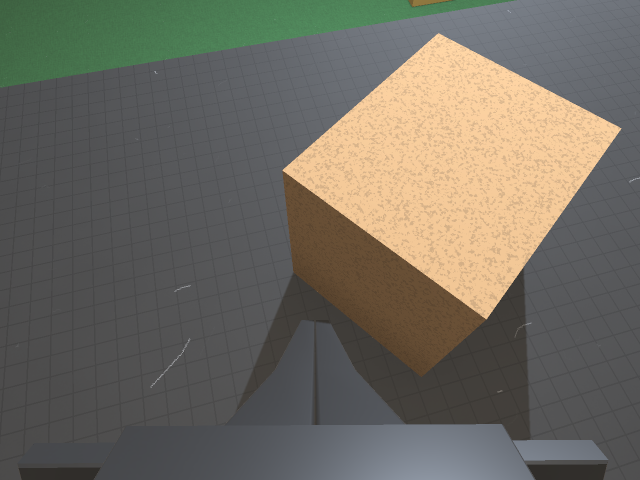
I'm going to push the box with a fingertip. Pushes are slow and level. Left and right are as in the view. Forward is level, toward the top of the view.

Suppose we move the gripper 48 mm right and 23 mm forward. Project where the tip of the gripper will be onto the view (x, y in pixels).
(447, 267)

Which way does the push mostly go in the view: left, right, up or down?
right

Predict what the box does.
It slides, and turns counterclockwise by about 15° (seen from above).

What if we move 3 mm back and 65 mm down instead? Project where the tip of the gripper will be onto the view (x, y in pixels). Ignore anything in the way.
(315, 374)

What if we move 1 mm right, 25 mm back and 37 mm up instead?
(319, 387)
